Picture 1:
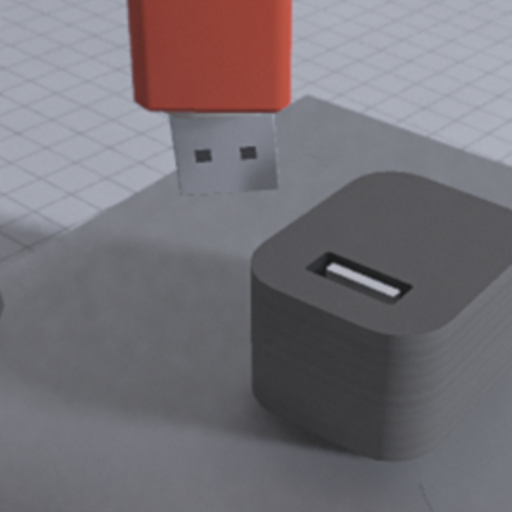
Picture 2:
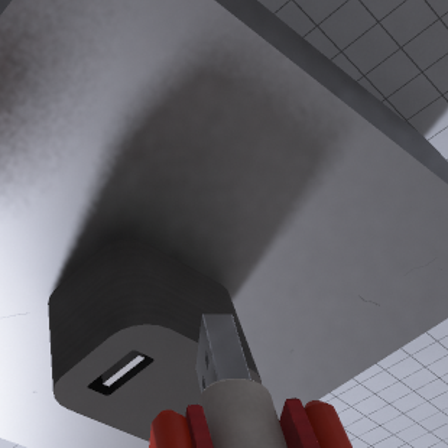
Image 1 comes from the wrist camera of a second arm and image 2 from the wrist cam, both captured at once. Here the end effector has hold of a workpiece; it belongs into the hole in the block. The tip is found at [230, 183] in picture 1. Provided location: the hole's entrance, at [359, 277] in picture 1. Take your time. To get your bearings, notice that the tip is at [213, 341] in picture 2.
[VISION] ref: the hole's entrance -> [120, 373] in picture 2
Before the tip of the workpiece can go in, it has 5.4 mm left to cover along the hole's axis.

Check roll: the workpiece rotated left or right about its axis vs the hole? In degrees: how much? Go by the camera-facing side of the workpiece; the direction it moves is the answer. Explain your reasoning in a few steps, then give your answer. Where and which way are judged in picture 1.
Across its tip, its midline runs from [180, 186] to [279, 180]
Matched to the hole, that would run from [191, 168] to [269, 198]
So it's rolled about 39° right
So: 39° right
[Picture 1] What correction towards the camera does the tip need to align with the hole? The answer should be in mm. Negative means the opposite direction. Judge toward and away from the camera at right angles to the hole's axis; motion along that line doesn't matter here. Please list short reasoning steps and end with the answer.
Picture 1: tip at [230, 183], hole at [359, 277]
Picture 2: tip at [213, 341], hole at [120, 373]
Let g be the gap along the axis, d the offset away from picture 1's camera, and s the offset to the right in picture 1
s ≈ -15.6 mm
In picture 1 it looks 10.7 mm out along the axis: 0.83 g + 0.56 d + 0.04 s = 10.7
In picture 2 it looks 14.8 mm across the axis (right is positive): 0.98 d - 0.19 s = 14.8
Solving: g = 5.5 mm, d = 12.1 mm
So: +12.1
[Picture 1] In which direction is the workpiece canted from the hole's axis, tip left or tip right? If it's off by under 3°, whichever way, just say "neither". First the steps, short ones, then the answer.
Tip at [230, 183]
10 mm back along its center line: [221, 113]
If it were straight, that would be at [228, 109]
The difference has a component of 6.3 px left
At about 8.62 px/mm, that's 6.3 / 8.62 = 0.7 mm
Its back end leans asin(0.7 / 10) = 4° that way, so its tip points right
So: Right
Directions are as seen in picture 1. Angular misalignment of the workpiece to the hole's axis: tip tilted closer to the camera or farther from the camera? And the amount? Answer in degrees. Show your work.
If it were straight, the workpiece would be seen about 60° from end-on
It's seen about 56° from end-on
Its back end leans 60 - 56 = 4° closer to the camera, so its tip points farther from the camera
So: 4° farther
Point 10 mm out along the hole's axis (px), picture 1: [362, 205]
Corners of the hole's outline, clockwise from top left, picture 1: [303, 269], [327, 250], [415, 286], [392, 306]
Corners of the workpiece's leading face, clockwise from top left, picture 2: [201, 312], [232, 312], [224, 367], [195, 367]
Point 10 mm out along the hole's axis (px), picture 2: [129, 430]
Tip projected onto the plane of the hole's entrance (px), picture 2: [204, 312]
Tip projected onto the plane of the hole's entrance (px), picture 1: [231, 220]
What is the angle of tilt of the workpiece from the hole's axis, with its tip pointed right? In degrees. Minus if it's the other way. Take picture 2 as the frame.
+4
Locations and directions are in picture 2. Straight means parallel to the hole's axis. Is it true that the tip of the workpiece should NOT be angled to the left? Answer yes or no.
no
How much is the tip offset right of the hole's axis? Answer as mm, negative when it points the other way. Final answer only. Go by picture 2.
+15.8
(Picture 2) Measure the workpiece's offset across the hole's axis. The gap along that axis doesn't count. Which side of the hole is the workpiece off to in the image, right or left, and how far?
Right, 15.8 mm
